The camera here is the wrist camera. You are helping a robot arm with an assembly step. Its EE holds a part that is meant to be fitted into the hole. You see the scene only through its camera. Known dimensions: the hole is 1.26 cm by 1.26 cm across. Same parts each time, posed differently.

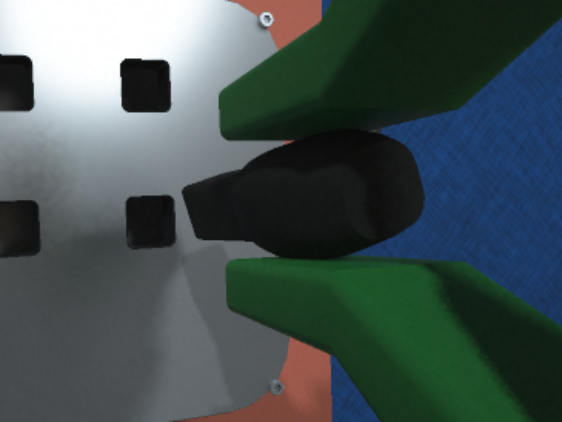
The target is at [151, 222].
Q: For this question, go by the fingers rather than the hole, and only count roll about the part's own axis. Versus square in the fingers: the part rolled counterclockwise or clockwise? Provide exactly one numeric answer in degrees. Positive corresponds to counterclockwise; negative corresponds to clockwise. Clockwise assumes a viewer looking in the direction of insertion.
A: 17
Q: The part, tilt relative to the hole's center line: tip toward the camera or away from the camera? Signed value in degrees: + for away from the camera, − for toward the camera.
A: 0
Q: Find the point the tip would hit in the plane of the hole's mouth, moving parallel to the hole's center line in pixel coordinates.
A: [176, 207]

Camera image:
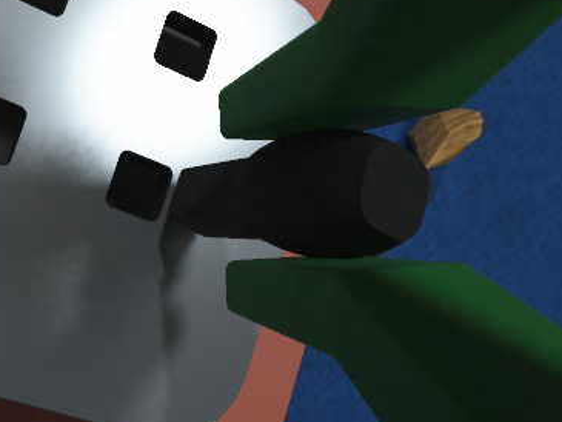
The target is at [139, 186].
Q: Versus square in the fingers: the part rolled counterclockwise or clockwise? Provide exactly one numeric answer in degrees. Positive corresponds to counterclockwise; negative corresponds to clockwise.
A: -22
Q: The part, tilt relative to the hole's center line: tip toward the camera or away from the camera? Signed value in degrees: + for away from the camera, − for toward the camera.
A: -8
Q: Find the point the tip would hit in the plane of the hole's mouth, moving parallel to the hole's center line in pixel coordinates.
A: [185, 204]

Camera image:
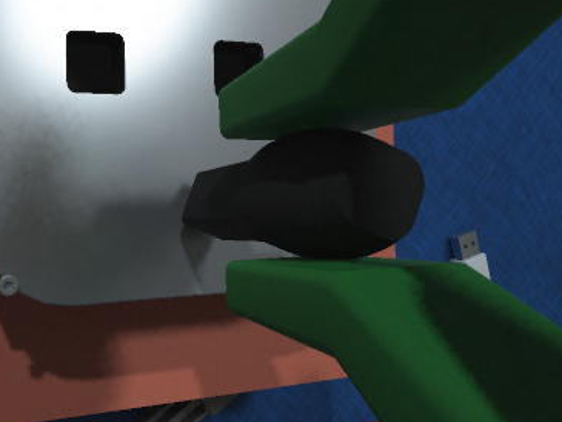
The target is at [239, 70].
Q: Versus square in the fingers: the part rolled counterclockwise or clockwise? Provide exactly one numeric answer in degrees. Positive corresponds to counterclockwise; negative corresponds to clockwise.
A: -23
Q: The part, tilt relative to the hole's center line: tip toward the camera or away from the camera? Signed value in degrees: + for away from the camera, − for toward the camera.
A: 1
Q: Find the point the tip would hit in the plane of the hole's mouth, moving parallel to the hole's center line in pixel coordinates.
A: [201, 206]

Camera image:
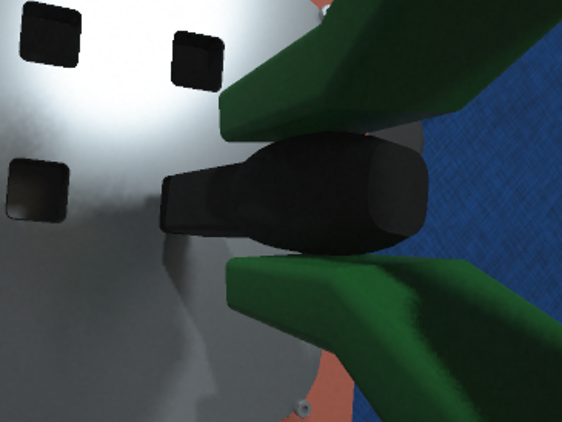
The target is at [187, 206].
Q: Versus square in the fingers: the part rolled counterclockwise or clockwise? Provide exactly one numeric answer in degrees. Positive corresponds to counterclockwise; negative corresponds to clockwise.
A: -11
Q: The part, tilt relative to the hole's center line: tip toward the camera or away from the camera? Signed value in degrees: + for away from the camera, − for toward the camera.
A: -11
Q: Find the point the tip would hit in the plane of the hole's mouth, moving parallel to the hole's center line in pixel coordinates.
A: [176, 207]

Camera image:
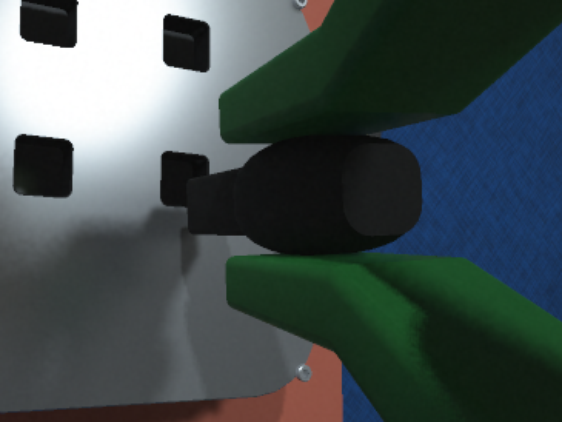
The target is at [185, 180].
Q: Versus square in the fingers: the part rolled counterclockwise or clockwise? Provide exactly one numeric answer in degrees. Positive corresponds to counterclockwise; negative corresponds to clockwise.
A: 0
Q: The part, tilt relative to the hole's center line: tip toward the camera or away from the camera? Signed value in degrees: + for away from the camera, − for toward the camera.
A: 5
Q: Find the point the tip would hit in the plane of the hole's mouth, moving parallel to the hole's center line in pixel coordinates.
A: [187, 210]
